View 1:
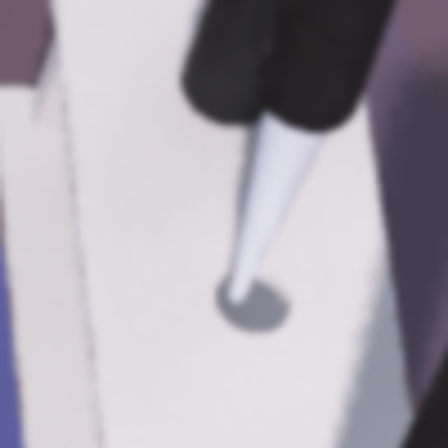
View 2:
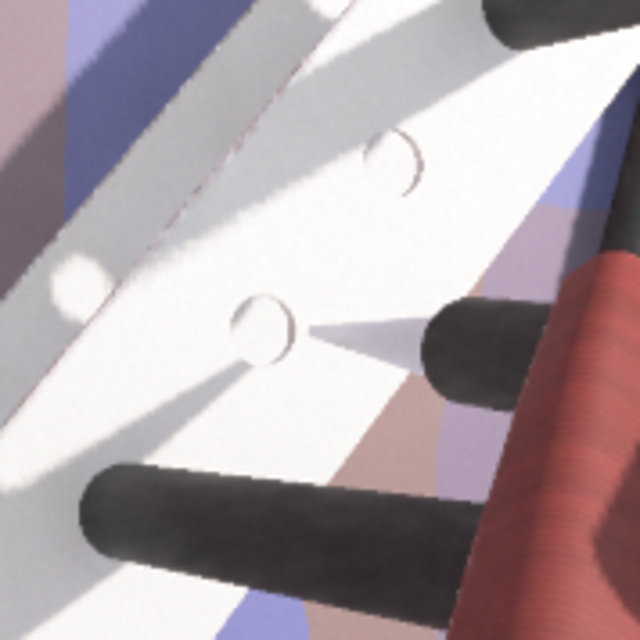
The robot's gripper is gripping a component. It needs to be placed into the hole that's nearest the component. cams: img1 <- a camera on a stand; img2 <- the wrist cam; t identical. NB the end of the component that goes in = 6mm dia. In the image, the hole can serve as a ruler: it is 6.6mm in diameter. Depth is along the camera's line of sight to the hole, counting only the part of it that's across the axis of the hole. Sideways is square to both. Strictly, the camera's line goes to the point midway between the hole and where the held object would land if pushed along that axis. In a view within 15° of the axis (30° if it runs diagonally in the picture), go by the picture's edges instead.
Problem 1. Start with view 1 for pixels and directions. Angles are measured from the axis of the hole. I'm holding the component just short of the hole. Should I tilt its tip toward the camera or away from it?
Away from the camera.

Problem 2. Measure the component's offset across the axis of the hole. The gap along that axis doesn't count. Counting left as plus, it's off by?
1.4 mm

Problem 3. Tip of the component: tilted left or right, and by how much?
Right by 2°

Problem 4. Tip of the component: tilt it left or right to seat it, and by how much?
Left by 2°

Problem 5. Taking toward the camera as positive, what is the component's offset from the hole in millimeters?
2.7 mm

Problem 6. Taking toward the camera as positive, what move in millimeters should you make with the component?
-2.7 mm
